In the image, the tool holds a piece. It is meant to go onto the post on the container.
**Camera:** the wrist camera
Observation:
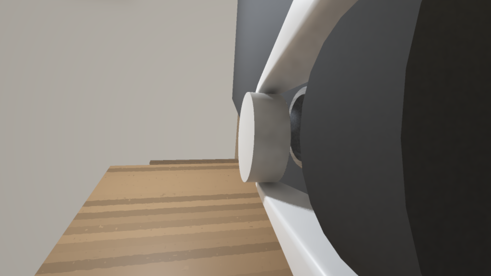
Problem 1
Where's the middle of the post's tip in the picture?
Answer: x=301, y=128
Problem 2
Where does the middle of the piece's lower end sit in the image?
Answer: x=274, y=138
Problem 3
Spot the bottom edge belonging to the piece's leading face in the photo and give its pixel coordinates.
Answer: x=272, y=181
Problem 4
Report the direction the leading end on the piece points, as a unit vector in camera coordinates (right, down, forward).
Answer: [0.98, 0.04, 0.17]
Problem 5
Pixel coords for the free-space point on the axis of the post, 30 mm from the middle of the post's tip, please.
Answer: x=255, y=127
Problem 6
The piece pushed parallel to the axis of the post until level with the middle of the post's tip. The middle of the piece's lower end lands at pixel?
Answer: x=296, y=138
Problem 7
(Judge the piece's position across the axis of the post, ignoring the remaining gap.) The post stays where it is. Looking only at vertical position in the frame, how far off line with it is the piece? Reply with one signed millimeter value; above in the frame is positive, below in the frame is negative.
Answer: -7 mm
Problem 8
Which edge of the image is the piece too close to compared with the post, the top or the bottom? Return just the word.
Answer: bottom
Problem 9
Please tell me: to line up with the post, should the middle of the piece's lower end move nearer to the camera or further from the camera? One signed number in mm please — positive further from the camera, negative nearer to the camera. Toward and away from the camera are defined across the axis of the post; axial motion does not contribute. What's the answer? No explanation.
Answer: -8
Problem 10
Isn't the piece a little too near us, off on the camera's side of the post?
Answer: No
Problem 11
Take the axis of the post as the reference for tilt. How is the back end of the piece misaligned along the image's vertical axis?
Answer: Tilted up
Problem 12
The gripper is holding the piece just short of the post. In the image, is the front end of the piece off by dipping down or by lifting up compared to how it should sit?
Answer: down
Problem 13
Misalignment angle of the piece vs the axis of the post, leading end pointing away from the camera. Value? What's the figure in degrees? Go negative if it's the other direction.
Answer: -1
